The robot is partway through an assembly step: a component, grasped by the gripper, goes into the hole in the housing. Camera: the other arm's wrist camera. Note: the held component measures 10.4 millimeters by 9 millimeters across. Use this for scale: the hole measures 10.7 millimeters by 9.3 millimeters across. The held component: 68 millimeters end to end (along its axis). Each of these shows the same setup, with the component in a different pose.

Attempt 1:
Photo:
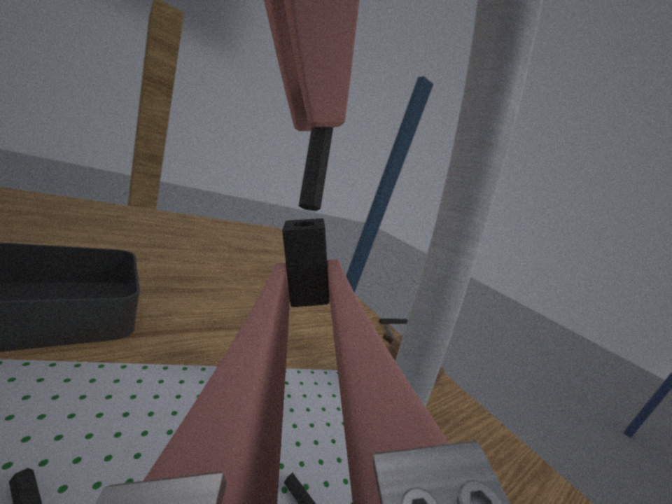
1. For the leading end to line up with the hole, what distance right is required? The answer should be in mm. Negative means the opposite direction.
-3.0
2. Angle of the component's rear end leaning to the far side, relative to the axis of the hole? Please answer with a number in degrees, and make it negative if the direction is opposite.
26
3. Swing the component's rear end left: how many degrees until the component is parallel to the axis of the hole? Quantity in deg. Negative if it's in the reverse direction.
13
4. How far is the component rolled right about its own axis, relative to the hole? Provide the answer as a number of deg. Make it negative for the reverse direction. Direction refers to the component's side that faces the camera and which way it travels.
20
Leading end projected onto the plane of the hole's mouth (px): (310, 223)

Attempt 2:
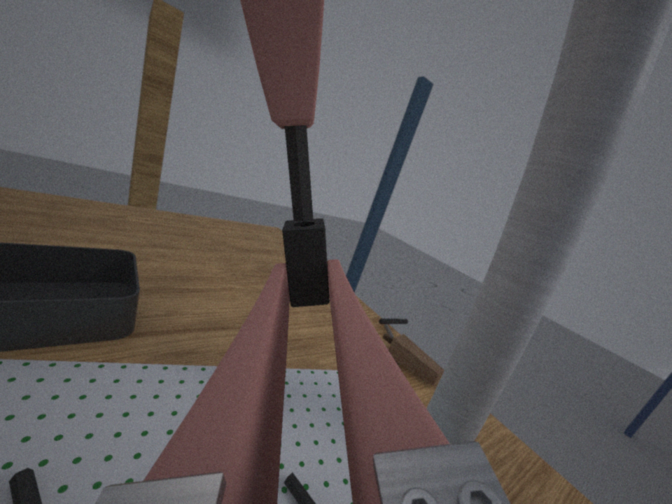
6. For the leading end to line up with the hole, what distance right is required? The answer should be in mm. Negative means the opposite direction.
0.1
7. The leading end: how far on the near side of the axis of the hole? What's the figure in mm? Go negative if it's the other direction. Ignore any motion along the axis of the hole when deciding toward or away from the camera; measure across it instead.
-0.1
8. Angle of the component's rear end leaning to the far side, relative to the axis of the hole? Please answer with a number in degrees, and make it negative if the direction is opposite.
0
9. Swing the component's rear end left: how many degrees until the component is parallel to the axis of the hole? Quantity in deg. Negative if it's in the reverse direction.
0
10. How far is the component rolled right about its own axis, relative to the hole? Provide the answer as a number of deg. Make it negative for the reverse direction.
0
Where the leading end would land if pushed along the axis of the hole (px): (304, 224)

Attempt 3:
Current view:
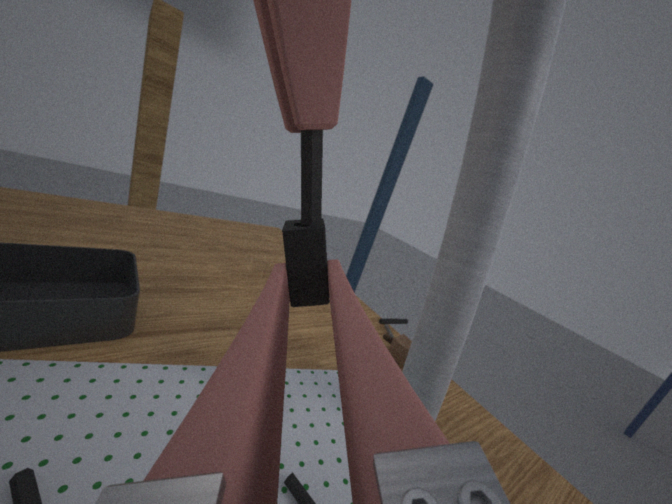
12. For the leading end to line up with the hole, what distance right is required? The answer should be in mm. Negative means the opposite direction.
-3.2
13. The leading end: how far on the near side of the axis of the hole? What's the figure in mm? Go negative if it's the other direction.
2.1
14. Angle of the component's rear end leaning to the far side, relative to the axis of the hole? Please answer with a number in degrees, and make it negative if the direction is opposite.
2
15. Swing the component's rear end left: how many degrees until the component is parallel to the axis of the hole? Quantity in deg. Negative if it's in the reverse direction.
5
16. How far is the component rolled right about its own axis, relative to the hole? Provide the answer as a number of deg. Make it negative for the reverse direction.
3
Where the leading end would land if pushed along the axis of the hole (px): (311, 224)

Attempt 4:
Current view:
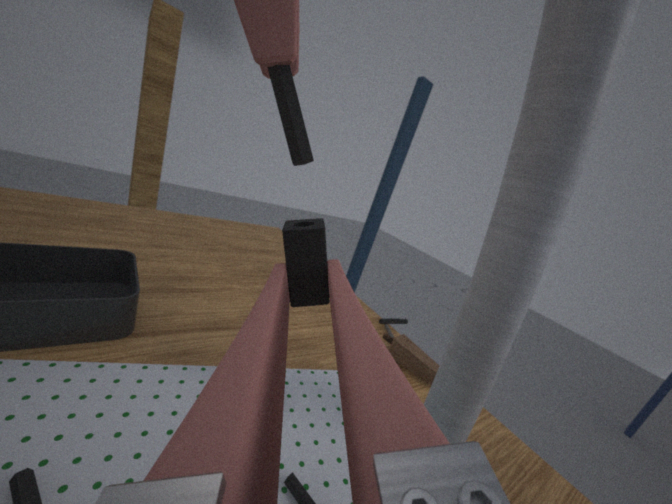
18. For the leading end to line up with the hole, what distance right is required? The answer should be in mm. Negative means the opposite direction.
-1.9
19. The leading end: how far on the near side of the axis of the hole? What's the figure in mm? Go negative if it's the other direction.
0.8
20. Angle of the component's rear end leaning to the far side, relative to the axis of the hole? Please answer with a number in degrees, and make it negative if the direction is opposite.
14
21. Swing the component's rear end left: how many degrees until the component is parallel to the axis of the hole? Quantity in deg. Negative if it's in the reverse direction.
-10
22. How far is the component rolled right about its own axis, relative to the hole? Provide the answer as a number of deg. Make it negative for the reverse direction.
-3
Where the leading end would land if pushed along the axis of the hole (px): (308, 224)

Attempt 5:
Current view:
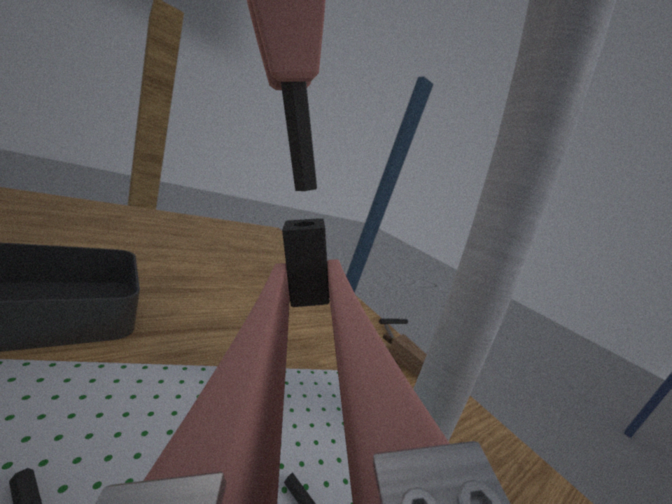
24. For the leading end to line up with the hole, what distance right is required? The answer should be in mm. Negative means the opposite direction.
-2.3
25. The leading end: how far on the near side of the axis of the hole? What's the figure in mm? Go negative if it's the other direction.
5.4
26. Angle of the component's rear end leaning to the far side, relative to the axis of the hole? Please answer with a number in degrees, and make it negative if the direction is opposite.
-2
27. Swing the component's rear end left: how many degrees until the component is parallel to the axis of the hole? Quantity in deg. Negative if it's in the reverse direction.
-2
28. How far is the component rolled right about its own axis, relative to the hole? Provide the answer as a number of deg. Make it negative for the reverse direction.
-5
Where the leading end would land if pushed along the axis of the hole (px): (309, 226)

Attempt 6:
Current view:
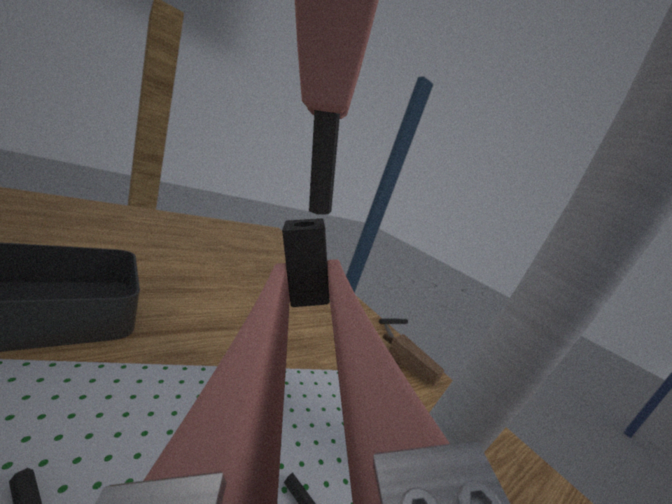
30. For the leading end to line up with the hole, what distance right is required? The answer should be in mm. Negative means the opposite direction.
-7.7
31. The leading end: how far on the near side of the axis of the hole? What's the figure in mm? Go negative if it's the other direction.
4.5
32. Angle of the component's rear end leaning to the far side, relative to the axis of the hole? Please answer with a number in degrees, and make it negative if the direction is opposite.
-5
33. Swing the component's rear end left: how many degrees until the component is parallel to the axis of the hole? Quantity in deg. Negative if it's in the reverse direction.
7
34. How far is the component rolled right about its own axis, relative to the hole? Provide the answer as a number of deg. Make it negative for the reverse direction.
-19
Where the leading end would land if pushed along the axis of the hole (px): (321, 225)
